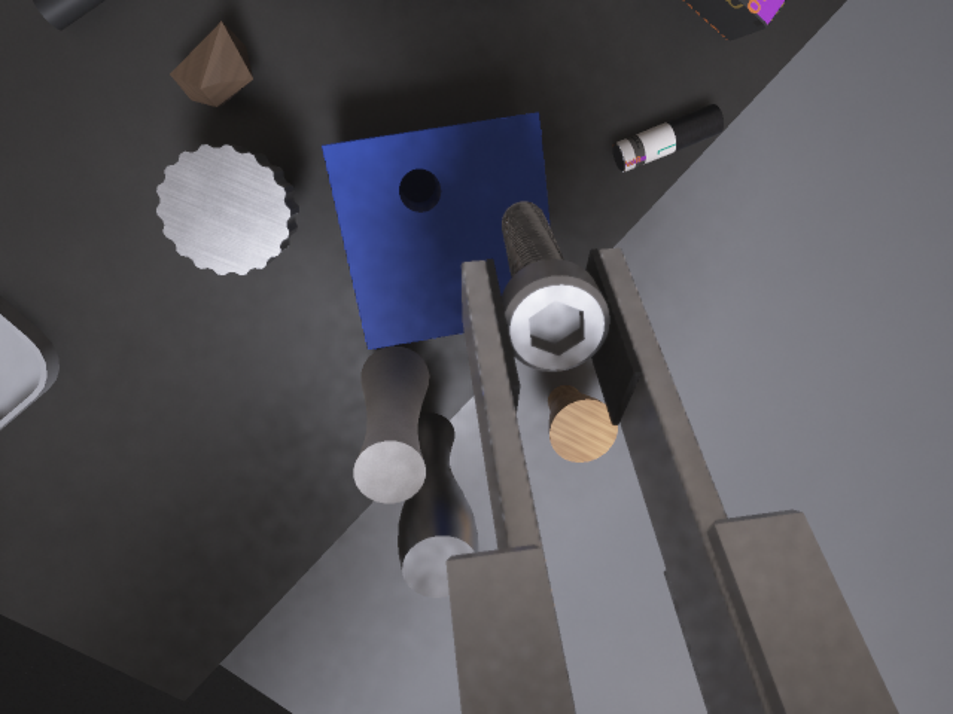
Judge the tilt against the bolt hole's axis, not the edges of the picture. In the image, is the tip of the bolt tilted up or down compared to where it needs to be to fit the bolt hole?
up
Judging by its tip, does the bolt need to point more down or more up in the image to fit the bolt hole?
down
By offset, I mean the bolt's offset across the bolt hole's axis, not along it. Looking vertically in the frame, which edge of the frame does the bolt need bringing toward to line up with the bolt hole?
The top edge
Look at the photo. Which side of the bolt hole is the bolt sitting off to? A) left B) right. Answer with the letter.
B
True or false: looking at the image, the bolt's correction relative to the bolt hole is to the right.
False
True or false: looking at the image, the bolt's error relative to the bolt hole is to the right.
True
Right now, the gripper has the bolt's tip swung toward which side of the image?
Right
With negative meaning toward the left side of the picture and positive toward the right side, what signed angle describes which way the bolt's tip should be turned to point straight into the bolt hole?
-5°
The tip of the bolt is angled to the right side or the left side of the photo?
It is angled to the right side.
